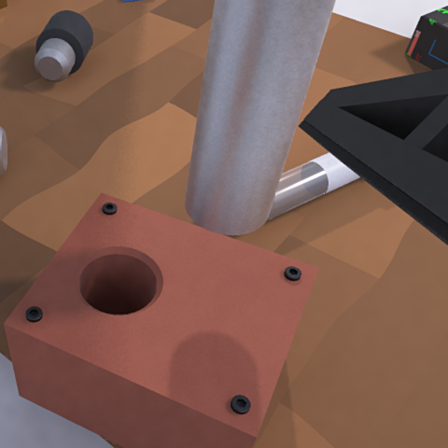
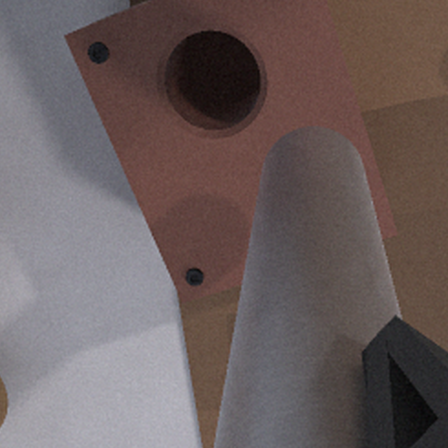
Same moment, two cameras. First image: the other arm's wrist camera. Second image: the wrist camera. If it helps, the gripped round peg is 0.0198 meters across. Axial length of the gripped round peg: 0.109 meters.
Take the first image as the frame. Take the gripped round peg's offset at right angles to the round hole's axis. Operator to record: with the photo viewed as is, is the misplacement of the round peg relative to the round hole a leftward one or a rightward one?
Rightward

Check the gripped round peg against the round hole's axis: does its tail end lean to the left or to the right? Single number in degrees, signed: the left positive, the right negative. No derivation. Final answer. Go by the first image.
0.0

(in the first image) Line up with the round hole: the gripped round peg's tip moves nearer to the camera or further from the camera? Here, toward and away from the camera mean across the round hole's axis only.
nearer

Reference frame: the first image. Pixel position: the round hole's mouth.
(118, 279)

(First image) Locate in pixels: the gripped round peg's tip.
(225, 210)

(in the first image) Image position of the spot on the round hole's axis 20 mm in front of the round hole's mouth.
(120, 225)

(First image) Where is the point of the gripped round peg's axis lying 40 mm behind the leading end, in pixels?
(260, 55)

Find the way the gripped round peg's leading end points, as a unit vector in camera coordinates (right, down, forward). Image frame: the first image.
[0.02, 0.64, 0.77]

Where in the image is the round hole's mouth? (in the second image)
(211, 82)

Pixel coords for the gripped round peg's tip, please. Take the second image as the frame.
(312, 175)

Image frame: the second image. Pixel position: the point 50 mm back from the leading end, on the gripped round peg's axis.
(316, 274)

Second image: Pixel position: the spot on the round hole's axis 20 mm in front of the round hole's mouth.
(200, 101)

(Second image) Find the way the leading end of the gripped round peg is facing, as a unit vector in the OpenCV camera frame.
[0.04, -0.44, 0.90]

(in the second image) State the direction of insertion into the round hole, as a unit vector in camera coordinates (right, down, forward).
[0.04, -0.44, 0.90]

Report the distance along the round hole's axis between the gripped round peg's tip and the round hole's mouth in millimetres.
21 mm

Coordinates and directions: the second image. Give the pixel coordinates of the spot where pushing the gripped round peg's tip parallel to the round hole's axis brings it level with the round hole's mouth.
(311, 149)

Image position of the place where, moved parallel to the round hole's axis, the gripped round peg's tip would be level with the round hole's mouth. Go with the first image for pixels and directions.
(212, 266)
